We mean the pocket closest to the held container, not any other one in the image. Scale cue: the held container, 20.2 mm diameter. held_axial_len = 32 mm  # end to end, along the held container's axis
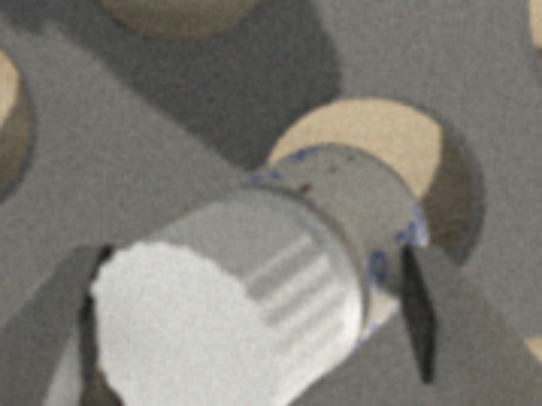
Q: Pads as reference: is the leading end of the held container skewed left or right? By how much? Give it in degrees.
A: Right, 30 deg
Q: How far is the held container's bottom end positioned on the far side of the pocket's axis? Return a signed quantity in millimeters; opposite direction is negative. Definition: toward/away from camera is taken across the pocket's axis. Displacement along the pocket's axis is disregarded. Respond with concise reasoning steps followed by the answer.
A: Leading end at x=348, y=226, pocket at x=365, y=203
Gap along the axis ≈ 14.1 mm
Pushed straight in, it lands at x=358, y=183
Its miss has a component of 18.6 px closer to the camera
Scale that way ≈ 7.72 px/mm
Offset = 18.6 / 7.72 = 2.4 mm
=> -2.4
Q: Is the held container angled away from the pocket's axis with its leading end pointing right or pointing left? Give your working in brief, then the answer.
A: Leading end at x=348, y=226
30 mm back along its center line: x=194, y=337
If it were straight, that would be at x=315, y=359
The difference has a component of 124.9 px left
At about 12.02 px/mm, that's 124.9 / 12.02 = 10.4 mm
Its tail end leans asin(10.4 / 30) = 20° that way, so its leading end points right
=> Right
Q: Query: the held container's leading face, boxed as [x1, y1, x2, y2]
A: [281, 156, 417, 295]
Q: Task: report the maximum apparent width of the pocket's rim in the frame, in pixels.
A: 212 px
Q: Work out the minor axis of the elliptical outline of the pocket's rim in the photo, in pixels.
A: 193 px
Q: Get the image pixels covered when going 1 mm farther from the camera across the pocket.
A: 7.7
